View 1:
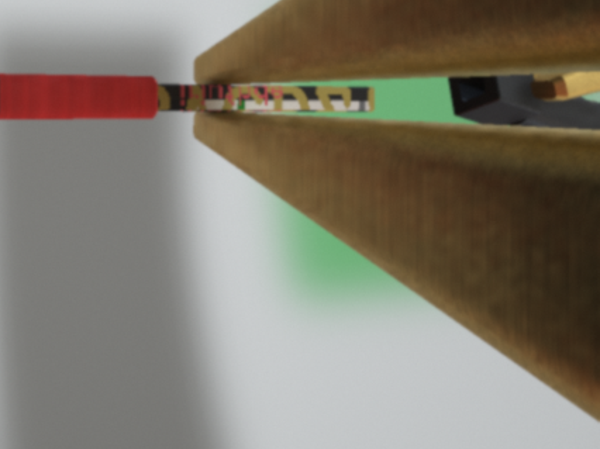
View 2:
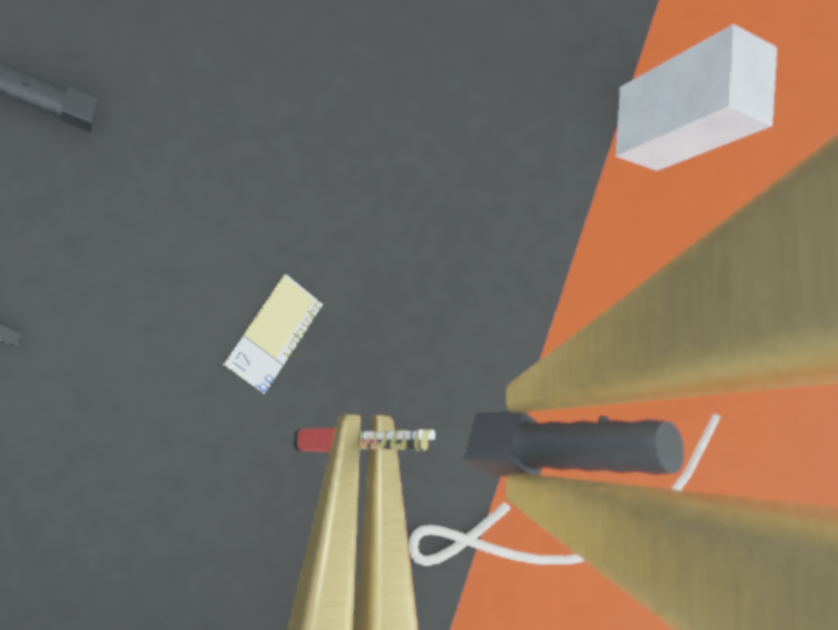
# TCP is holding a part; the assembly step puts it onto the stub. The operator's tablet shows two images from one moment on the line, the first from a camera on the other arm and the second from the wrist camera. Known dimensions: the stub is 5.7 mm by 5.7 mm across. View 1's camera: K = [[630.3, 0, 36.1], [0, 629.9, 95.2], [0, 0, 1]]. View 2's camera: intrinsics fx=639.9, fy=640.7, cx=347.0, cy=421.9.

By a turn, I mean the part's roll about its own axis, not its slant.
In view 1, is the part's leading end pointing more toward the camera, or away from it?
toward
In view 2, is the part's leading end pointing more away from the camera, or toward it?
away
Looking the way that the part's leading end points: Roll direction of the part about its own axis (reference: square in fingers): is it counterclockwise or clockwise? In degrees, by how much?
clockwise, 22°
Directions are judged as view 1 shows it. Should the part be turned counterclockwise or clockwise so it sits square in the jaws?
clockwise
